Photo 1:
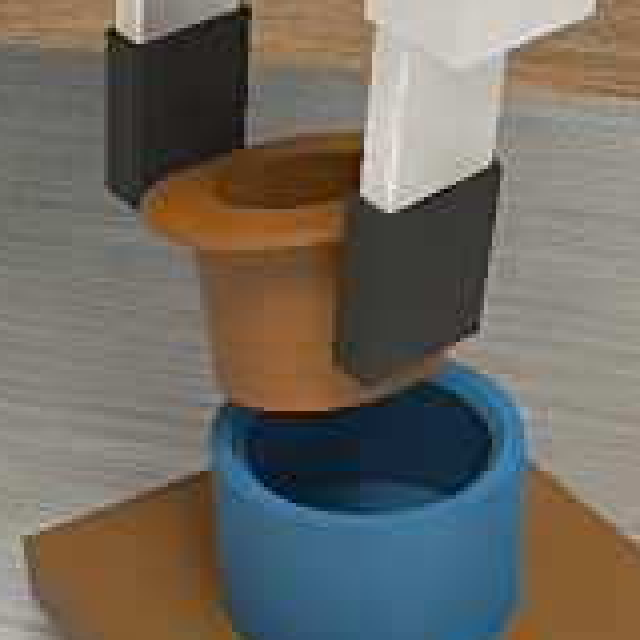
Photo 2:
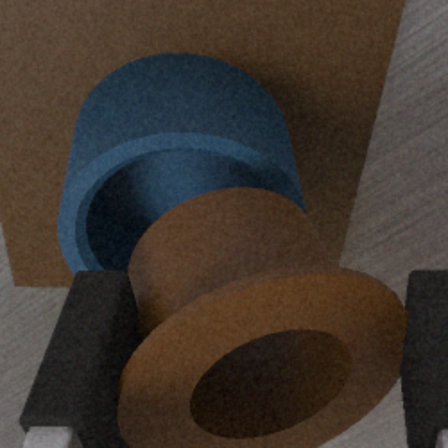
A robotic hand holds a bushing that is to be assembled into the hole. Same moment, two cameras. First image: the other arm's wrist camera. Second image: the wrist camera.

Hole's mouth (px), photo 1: (367, 431)
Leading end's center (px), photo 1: (330, 360)
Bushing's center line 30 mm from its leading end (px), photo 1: (304, 183)
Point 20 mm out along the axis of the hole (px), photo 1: (365, 325)
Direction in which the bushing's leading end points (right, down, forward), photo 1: [0.15, 0.91, 0.39]
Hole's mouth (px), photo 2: (186, 240)
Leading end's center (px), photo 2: (225, 267)
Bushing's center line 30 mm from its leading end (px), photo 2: (272, 384)
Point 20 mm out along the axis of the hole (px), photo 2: (188, 309)
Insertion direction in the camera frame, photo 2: [-0.13, -0.72, 0.68]
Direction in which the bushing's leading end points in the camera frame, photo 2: [-0.33, -0.70, 0.64]
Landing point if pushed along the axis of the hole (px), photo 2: (222, 233)
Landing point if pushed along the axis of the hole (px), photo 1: (332, 414)
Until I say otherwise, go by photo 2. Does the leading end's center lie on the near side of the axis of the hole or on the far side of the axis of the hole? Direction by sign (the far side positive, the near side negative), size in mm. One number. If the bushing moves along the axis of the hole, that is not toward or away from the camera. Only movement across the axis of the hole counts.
-1.5
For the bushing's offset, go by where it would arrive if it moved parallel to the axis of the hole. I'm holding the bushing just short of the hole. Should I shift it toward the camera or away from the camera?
I should shift it away from the camera.
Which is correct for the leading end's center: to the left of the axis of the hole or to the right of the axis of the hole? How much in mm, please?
Right, 7.5 mm
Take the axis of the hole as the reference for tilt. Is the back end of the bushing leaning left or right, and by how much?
Right, 12°
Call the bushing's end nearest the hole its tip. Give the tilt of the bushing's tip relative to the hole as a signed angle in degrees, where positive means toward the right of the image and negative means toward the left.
-12°
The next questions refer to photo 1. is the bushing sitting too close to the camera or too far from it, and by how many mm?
too far from the camera, 5.0 mm
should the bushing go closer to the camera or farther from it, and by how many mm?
closer to the camera, 5.0 mm
